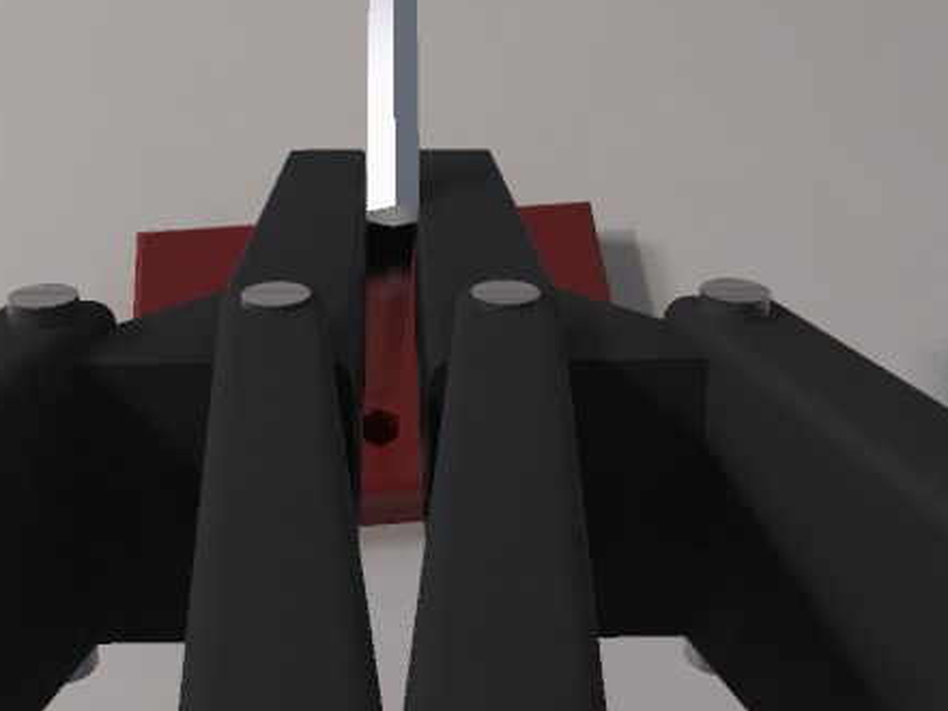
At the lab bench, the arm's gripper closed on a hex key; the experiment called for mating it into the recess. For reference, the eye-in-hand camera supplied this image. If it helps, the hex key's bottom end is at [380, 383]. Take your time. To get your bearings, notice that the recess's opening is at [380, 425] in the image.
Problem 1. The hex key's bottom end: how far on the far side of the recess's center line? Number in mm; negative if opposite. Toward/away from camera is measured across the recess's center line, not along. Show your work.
Tip at [380, 383], recess at [380, 425]
Gap along the axis ≈ 9.4 mm
Pushed straight in, it lands at [381, 417]
Its miss has a component of 8.3 px away from the camera
Scale that way ≈ 6.52 px/mm
Offset = 8.3 / 6.52 = 1.3 mm
So: 1.3
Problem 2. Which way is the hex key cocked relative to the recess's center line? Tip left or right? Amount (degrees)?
Left, 1°
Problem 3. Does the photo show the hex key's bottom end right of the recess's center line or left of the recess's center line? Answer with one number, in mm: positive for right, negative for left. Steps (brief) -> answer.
Tip at [380, 383], recess at [380, 425]
Gap along the axis ≈ 9.4 mm
Pushed straight in, it lands at [381, 417]
Its miss has a component of 1.0 px right
Scale that way ≈ 7.21 px/mm
Offset = 1.0 / 7.21 = 0.1 mm
So: 0.1
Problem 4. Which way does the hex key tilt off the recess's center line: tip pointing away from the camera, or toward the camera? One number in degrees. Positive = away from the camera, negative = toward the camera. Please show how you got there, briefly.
Tip at [380, 383]
50 mm back along its center line: [388, 261]
If it were straight, that would be at [376, 147]
The difference has a component of 102.8 px toward the camera
At about 7.68 px/mm, that's 102.8 / 7.68 = 13.4 mm
Its rear end leans asin(13.4 / 50) = 16° that way, so its tip points away from the camera
So: 16
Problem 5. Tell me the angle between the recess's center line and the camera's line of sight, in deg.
28°
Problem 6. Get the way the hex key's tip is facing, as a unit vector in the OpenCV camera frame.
[-0.04, 0.43, 0.90]
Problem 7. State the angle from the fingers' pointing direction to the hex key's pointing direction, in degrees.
38°
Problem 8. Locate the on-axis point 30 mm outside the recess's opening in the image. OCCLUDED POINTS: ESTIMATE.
[378, 307]
